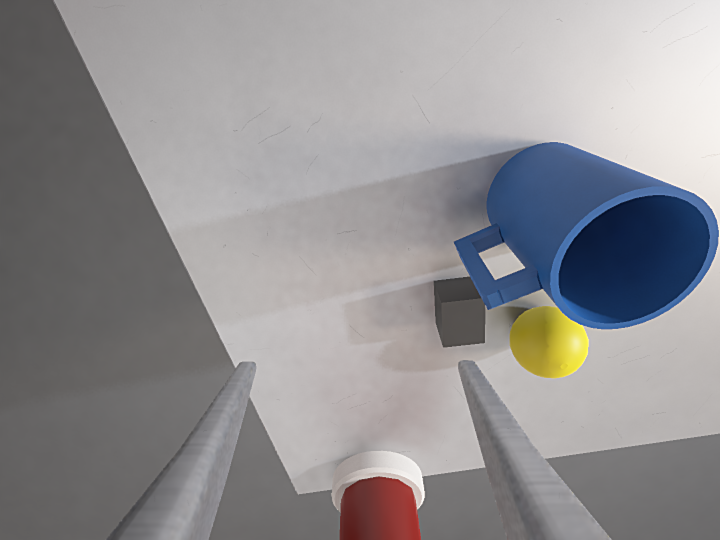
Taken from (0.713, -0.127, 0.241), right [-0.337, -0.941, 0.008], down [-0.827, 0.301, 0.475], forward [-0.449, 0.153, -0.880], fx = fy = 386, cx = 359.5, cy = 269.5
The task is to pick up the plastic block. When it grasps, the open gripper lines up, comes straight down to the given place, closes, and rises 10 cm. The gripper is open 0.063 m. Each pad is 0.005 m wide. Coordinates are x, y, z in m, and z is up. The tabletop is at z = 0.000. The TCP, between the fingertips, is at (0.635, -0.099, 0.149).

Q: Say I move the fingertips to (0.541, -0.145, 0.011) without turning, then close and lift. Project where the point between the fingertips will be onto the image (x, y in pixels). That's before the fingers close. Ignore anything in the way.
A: (461, 308)

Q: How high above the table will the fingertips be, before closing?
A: 0.011 m

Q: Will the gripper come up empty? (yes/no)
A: no

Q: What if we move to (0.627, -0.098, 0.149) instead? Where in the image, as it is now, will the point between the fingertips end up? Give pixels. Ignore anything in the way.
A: (361, 383)

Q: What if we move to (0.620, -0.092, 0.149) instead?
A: (351, 402)
